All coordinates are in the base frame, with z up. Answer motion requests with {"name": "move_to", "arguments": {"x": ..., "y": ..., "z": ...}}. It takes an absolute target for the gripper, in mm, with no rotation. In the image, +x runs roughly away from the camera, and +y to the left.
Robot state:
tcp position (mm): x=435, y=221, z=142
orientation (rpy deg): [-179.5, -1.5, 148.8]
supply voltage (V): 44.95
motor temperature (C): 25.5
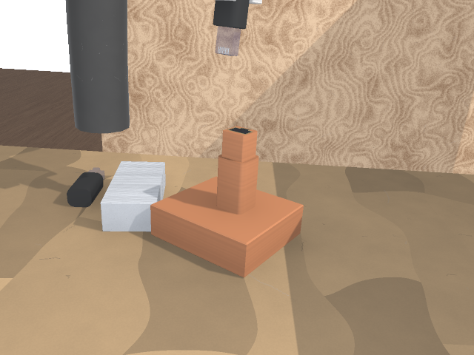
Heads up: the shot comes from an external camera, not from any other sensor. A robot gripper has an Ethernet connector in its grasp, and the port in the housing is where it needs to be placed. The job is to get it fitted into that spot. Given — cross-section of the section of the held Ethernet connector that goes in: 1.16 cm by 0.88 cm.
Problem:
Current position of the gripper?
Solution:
x=435, y=221, z=142
